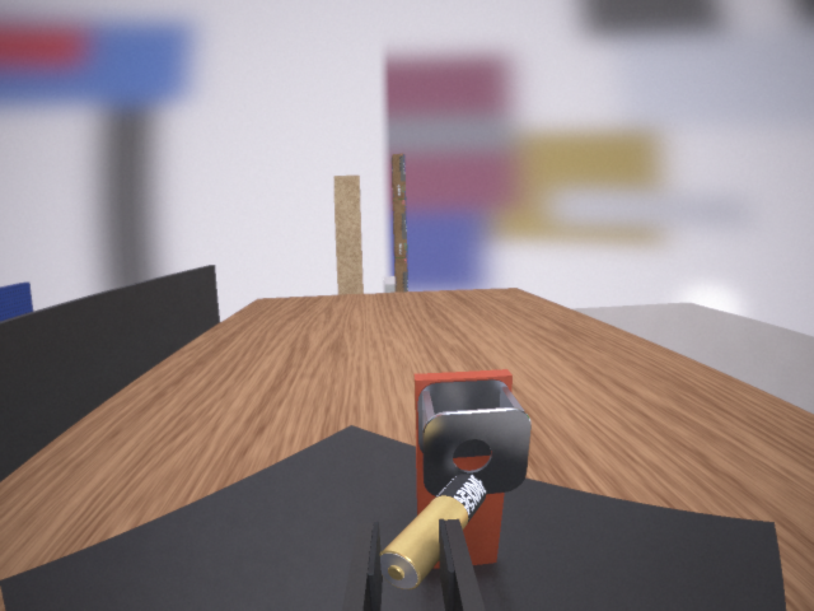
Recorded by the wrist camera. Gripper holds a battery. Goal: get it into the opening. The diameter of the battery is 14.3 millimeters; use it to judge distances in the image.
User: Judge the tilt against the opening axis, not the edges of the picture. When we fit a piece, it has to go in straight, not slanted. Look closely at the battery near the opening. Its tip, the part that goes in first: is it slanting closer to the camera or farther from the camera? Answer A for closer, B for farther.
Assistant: B

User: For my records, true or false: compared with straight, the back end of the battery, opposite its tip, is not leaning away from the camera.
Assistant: True

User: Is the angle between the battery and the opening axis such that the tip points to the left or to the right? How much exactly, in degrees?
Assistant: 30 deg right

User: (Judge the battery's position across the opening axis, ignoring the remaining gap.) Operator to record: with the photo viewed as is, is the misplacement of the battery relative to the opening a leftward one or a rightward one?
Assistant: Leftward

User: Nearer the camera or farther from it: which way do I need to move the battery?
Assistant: Nearer the camera.

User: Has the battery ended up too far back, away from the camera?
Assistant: Yes
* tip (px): [468, 490]
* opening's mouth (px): [472, 456]
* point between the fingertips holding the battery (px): [410, 548]
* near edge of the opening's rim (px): [467, 440]
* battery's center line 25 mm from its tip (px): [438, 526]
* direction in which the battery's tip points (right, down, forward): [0.50, -0.11, 0.86]
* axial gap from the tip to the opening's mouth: 12.0 mm
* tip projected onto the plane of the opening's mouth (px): [463, 473]
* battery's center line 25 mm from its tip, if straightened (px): [480, 533]
